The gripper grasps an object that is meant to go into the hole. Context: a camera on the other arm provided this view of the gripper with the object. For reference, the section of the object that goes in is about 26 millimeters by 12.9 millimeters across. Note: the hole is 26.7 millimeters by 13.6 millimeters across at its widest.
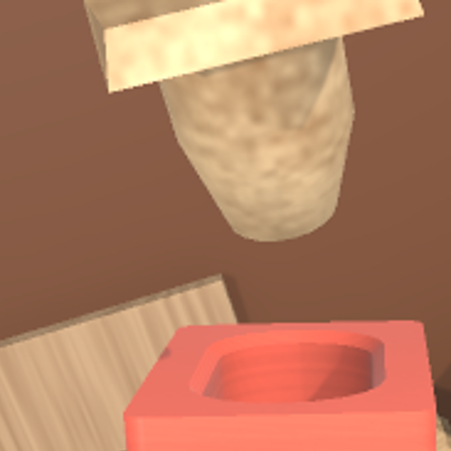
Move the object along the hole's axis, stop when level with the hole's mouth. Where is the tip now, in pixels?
[280, 367]
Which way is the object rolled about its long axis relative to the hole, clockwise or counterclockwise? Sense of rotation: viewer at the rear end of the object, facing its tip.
Counterclockwise
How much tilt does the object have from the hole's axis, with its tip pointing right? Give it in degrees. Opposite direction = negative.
+8
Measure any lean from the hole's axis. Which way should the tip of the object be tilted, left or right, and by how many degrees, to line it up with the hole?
Left, 8 degrees
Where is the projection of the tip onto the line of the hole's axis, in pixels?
[282, 177]
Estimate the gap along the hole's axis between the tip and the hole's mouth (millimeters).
15 mm
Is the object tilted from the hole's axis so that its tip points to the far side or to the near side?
Far side
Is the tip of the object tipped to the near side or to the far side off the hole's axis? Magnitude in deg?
Far side, 26 degrees
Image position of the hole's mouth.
[291, 362]
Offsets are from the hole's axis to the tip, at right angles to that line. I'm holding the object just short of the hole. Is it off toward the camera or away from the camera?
It's off toward the camera.
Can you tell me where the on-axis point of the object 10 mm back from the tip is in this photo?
[244, 62]
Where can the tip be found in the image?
[270, 180]
